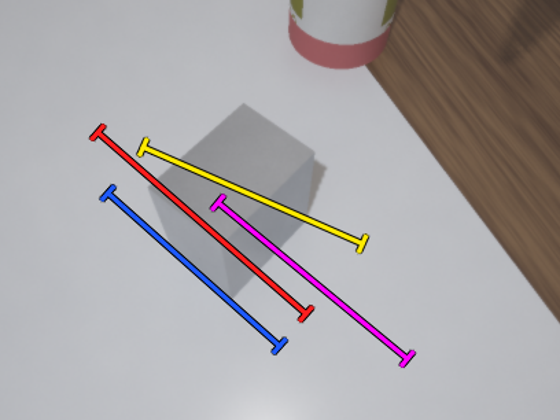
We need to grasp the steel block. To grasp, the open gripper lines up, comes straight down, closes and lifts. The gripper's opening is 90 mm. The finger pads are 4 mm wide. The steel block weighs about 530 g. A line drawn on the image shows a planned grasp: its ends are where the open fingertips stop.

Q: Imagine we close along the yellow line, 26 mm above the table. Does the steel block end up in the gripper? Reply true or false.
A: true
